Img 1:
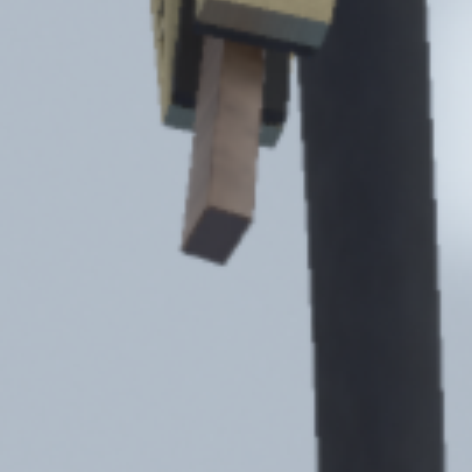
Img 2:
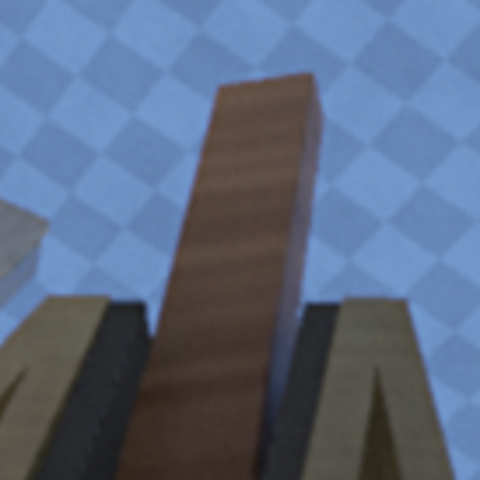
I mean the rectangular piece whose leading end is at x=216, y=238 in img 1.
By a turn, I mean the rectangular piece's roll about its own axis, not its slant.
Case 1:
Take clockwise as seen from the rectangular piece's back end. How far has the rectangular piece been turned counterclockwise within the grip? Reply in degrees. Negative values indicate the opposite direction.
7

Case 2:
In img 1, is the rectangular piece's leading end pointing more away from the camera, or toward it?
toward

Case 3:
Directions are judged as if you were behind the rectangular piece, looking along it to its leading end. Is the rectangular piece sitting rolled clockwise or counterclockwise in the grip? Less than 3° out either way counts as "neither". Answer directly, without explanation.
counterclockwise

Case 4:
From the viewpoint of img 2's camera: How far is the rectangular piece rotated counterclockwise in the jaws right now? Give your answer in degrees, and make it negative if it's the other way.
7
